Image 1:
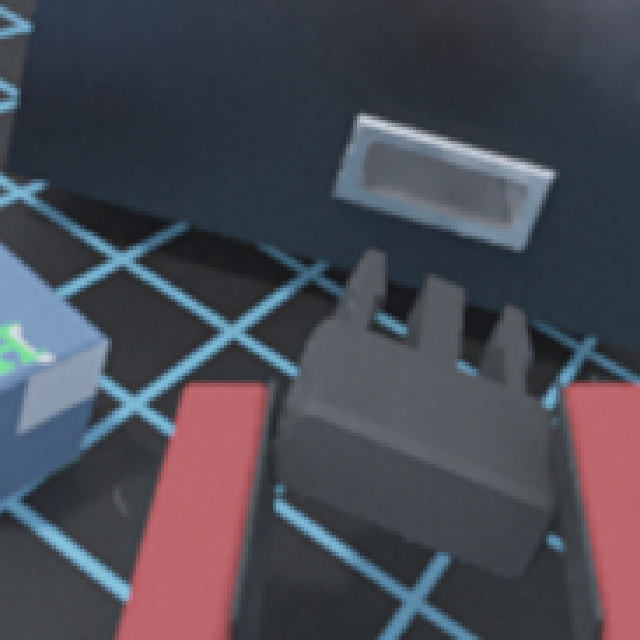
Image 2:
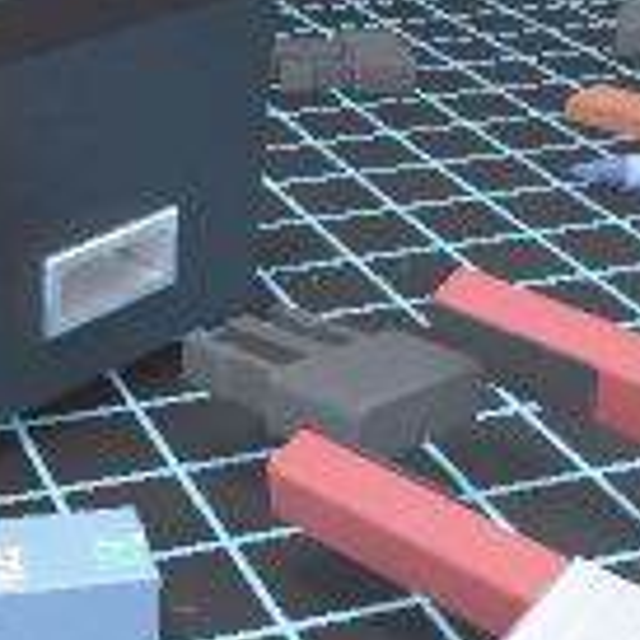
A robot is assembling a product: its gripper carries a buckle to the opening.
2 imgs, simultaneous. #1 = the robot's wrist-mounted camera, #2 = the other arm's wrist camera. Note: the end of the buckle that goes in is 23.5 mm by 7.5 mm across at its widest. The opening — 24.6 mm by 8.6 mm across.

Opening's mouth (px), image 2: (115, 273)
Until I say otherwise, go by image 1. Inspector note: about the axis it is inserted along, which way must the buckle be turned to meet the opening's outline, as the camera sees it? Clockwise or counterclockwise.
counterclockwise
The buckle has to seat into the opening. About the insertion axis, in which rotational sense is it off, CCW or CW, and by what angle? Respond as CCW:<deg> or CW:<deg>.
CW:4
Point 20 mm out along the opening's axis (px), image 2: (207, 313)
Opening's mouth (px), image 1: (442, 186)
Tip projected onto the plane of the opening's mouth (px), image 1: (436, 201)
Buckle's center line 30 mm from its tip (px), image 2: (383, 400)
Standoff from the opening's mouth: 25 mm
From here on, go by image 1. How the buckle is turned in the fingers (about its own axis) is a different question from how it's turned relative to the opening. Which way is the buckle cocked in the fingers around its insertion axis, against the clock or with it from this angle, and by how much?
With the clock, 22°
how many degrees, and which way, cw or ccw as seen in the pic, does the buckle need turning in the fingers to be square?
22° ccw
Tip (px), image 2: (232, 341)
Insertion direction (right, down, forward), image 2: [-0.69, -0.41, 0.59]
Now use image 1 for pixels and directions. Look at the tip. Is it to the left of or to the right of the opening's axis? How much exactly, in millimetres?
Left, 1 mm
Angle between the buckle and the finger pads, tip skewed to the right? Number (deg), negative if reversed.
+5
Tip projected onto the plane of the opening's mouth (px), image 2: (114, 288)
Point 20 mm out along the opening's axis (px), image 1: (442, 263)
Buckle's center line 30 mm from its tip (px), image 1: (416, 451)
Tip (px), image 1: (435, 305)
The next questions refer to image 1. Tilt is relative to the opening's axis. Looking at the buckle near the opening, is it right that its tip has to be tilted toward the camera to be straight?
Yes
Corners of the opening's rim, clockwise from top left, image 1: (371, 138), (531, 185), (511, 233), (354, 188)
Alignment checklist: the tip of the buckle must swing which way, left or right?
left
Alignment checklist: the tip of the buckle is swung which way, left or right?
right
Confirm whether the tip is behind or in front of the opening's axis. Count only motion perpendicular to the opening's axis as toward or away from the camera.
Behind
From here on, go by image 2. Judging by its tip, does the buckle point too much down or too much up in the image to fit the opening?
down
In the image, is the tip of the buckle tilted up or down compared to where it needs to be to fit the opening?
down
